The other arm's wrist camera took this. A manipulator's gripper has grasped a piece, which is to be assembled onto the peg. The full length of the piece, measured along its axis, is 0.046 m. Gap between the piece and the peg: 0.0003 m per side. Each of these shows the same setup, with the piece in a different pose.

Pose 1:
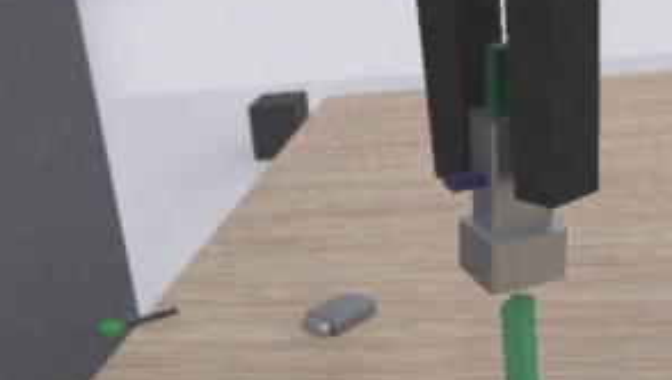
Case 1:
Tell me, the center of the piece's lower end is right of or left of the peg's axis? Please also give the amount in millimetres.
0.9 mm left
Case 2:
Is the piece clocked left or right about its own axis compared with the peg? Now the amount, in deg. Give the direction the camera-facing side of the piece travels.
37° left
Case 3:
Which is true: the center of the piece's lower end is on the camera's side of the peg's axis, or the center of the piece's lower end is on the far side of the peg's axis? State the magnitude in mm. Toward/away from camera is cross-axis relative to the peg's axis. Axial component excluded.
2.4 mm to the far side
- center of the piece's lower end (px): x=511, y=272

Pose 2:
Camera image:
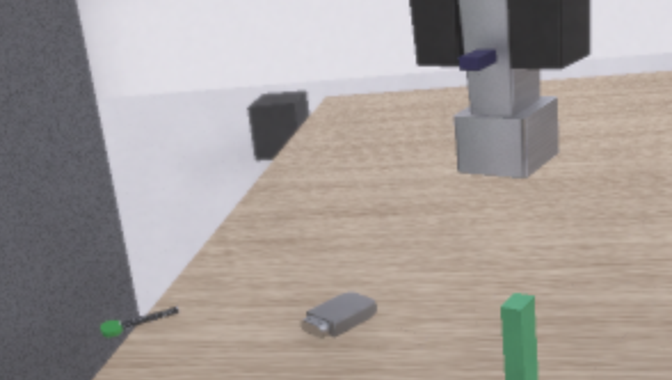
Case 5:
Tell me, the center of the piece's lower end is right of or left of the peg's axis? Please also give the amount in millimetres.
0.1 mm left
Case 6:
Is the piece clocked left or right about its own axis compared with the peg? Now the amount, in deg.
0°
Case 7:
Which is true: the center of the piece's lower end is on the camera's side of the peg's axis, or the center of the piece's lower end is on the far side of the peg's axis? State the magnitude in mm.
0.2 mm to the camera's side
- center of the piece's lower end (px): x=509, y=163

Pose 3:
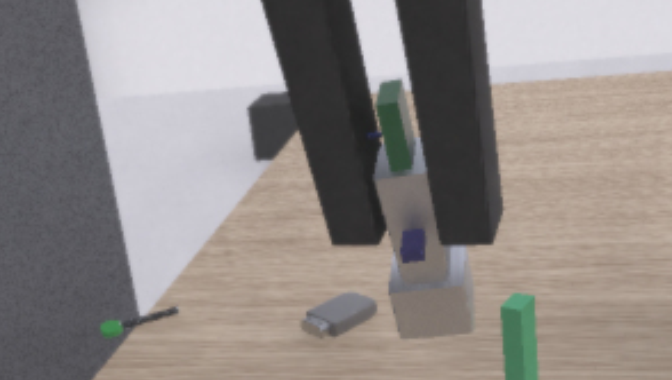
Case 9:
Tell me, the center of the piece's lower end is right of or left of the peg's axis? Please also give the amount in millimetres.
15.2 mm left
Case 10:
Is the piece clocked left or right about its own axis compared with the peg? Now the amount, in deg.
25° right
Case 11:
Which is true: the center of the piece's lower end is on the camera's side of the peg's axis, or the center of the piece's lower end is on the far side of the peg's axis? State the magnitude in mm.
6.8 mm to the camera's side
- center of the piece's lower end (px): x=437, y=310

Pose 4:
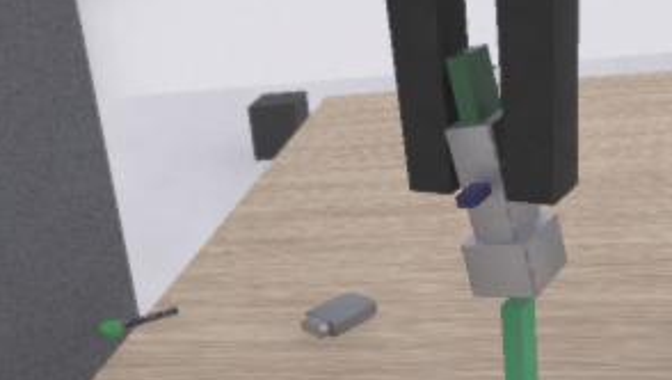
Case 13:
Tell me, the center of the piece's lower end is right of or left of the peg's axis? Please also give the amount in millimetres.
0.9 mm right
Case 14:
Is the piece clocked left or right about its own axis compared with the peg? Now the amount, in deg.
0°
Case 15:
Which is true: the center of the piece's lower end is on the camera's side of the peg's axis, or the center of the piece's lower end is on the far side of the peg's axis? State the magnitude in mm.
0.9 mm to the far side
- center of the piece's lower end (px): x=521, y=279

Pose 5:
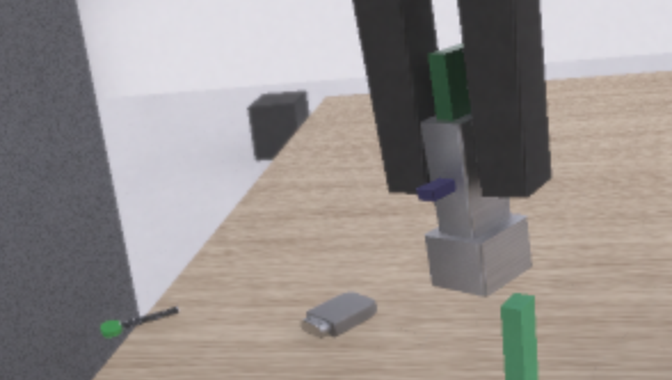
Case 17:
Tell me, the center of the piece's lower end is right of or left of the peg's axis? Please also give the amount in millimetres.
6.5 mm left
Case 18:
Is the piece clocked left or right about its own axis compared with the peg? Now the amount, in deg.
10° left
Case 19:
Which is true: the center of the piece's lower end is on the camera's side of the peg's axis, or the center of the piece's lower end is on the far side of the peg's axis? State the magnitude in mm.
3.2 mm to the far side
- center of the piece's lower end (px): x=482, y=276

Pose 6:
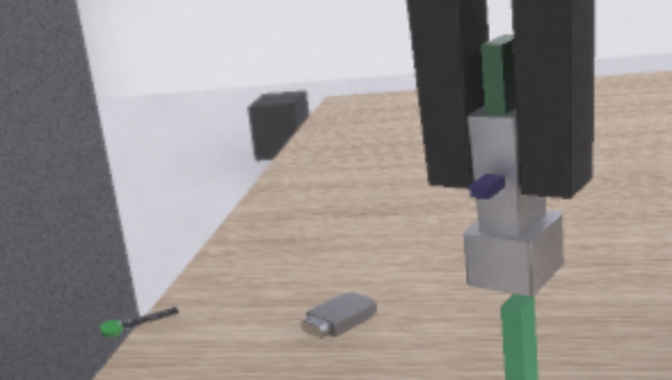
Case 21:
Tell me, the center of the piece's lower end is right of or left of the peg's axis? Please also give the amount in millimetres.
0.0 mm
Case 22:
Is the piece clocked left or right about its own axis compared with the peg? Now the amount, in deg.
0°
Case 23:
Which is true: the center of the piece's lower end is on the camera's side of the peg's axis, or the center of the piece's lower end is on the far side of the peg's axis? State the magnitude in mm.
0.0 mm
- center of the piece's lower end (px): x=516, y=275

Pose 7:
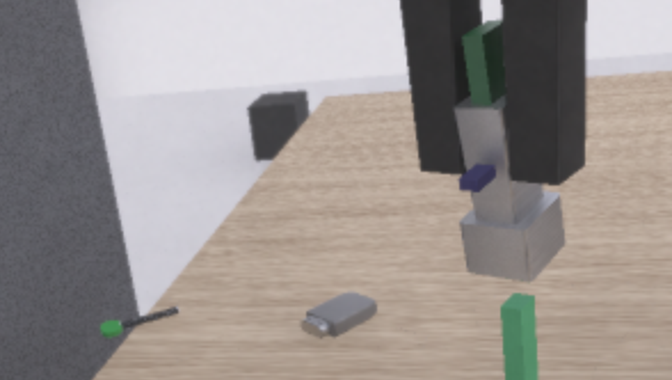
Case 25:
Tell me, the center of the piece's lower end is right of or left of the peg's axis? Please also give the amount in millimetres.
0.3 mm right
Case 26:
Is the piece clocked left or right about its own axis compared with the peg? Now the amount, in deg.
3° left
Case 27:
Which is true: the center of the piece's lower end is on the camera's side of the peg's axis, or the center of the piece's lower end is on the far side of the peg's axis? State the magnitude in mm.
1.4 mm to the far side
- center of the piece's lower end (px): x=516, y=258

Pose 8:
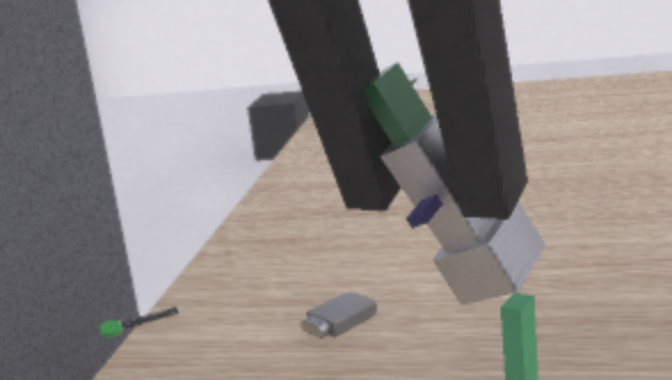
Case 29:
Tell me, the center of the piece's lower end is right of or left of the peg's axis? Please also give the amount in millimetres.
2.3 mm left
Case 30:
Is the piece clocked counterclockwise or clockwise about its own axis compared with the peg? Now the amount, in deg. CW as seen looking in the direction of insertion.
0°
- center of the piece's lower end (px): x=504, y=275
